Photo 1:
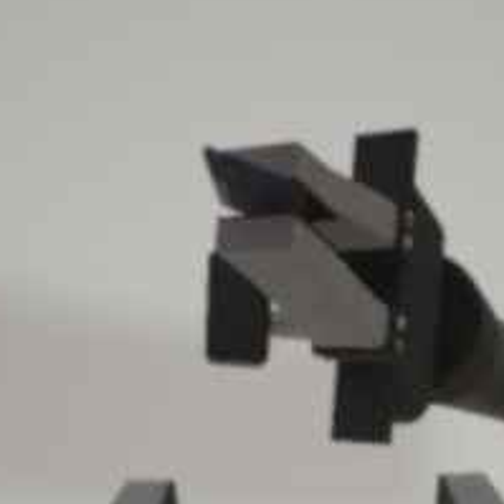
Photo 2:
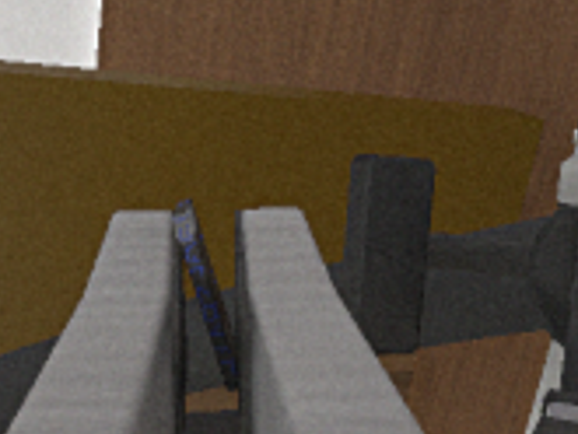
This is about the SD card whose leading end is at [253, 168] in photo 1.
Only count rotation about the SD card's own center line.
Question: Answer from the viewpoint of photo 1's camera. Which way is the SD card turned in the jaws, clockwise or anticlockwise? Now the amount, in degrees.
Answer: 16 deg clockwise
